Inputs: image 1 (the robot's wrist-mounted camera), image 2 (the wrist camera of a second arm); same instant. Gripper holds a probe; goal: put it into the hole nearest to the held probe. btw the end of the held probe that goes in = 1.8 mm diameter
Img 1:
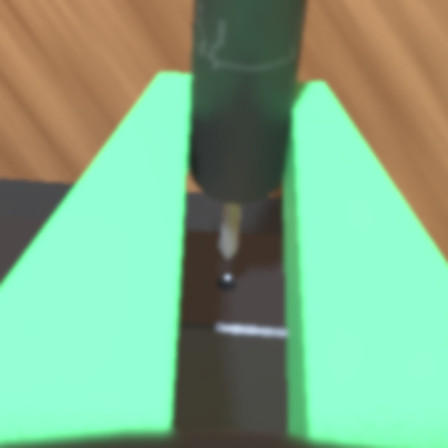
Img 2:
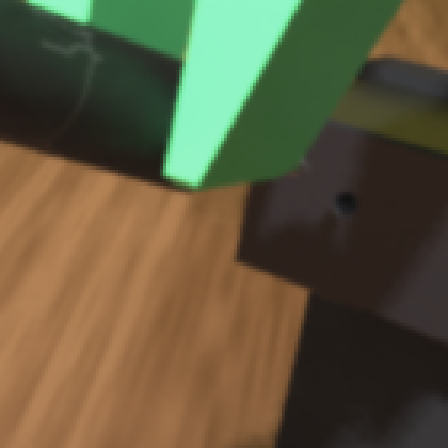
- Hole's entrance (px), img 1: (226,284)
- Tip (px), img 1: (227,259)
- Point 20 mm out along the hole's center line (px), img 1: (236,146)
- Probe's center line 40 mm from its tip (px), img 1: (247,37)
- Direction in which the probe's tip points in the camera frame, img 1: [0.03, 0.69, 0.73]
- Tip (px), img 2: (310,170)
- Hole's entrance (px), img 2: (346,204)
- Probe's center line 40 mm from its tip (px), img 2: (48,83)
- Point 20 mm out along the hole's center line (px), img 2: (215,242)
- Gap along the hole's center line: 7.8 mm
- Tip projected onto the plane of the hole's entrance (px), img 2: (359,157)
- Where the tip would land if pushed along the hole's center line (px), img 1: (223,312)

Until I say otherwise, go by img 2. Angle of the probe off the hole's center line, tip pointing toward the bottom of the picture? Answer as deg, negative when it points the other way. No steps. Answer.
16

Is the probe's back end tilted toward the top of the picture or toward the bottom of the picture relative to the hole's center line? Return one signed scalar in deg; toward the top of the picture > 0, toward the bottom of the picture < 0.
16

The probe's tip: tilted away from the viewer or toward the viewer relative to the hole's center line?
Away

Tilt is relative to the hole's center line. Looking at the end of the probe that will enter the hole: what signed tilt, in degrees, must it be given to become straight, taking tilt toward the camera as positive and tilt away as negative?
10°

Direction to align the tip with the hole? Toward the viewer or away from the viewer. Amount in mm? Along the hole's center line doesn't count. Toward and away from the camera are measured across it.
Away, 2.7 mm
